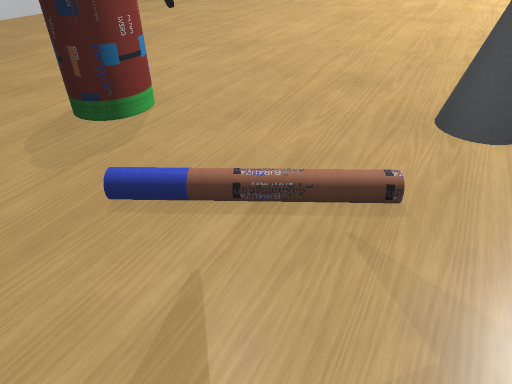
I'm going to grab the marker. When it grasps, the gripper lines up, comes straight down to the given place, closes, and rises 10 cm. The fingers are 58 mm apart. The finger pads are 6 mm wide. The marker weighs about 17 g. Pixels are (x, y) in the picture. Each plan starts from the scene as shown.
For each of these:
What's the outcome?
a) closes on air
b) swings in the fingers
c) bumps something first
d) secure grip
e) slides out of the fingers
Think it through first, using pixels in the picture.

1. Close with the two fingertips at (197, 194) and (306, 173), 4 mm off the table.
Way in: a finger hits the marker at (193, 171).
Answer: c

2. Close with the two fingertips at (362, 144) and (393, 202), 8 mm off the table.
Way in: clear.
The fingers overlap it by 8 mm from their tips.
Width at the pads: 16 mm
Once gripped, the pads press on it about 5° from head-on.
Weight: about 17 g
Center of mass: (250, 184), 64 mm horizontally from the middle of where it's gripped
The pads can hold that.
Answer: d

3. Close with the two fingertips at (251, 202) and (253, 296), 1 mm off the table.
Way in: a finger hits the marker at (256, 174).
Answer: c

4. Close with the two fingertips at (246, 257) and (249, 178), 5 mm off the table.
Way in: clear.
The fingers overlap it by 11 mm from their tips.
Width at the pads: 15 mm
Once gripped, the pads press on it head-on.
Weight: about 17 g
Center of mass: (250, 184), 1 mm horizontally from the middle of where it's gripped
The pads can hold that.
Answer: d

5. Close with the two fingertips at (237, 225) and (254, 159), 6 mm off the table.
Way in: clear.
The fingers overlap it by 10 mm from their tips.
Width at the pads: 15 mm
Once gripped, the pads press on it head-on.
Weight: about 17 g
Center of mass: (250, 184), 2 mm horizontally from the middle of where it's gripped
The pads can hold that.
Answer: d
